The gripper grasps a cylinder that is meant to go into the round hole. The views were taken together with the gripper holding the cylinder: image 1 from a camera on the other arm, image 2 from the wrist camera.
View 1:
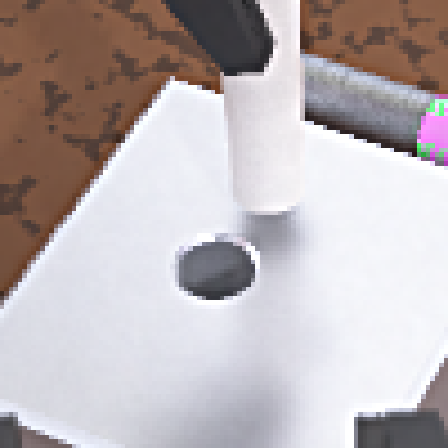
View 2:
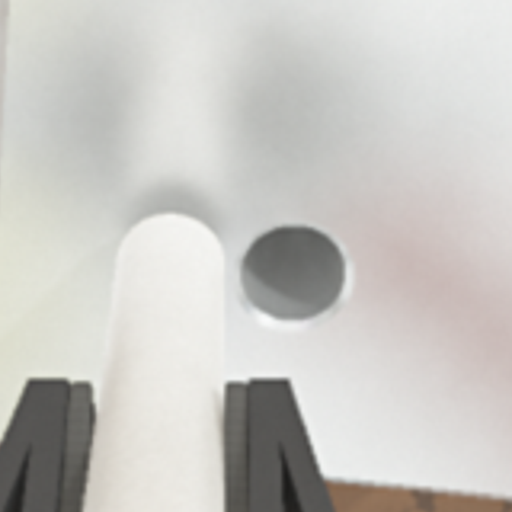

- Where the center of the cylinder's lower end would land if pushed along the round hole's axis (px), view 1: (269, 209)
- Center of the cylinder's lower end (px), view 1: (268, 185)
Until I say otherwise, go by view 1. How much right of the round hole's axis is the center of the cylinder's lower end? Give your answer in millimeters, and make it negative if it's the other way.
+7.7
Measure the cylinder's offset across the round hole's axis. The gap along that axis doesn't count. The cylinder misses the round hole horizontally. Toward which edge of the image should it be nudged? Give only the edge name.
left
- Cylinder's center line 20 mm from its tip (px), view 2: (163, 366)
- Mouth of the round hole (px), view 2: (293, 277)
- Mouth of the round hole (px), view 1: (215, 266)
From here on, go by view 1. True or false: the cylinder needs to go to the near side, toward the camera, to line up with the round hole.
True
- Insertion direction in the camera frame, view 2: [0.00, -0.54, 0.84]
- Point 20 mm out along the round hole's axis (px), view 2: (301, 376)
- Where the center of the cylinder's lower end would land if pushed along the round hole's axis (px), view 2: (172, 245)
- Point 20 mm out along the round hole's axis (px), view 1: (205, 157)
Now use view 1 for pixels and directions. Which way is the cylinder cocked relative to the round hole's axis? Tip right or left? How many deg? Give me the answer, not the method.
0.0°
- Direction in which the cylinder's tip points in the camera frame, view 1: [0.04, 0.56, 0.83]
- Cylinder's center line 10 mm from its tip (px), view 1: (264, 131)
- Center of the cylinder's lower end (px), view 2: (170, 264)
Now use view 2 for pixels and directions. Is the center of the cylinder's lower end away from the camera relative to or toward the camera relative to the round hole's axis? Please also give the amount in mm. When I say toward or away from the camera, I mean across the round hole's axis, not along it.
3.6 mm toward
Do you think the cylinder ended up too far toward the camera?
Yes
